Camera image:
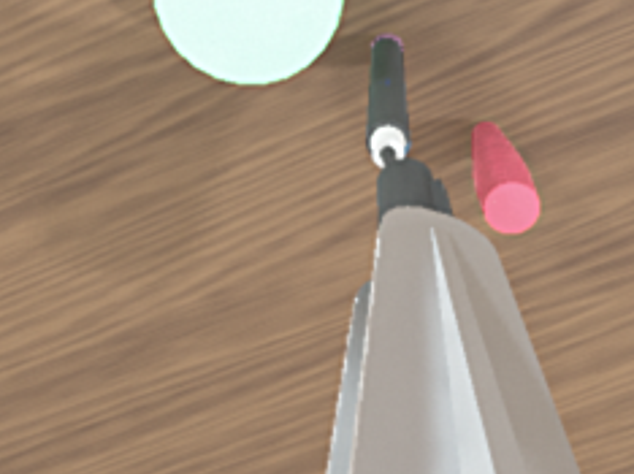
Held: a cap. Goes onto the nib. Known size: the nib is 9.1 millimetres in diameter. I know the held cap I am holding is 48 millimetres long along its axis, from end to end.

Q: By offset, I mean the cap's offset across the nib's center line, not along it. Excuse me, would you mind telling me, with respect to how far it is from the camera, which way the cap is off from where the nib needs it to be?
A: Too far from the camera

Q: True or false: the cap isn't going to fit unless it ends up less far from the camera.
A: True

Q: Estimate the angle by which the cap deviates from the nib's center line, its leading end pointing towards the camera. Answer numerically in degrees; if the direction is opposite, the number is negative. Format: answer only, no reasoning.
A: 1

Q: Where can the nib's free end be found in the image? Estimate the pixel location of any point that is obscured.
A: [388, 161]

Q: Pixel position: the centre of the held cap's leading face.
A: [405, 183]

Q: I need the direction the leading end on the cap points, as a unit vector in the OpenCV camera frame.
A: [-0.03, -0.26, 0.96]

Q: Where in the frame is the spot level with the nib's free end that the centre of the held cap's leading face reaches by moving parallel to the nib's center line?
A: [404, 168]
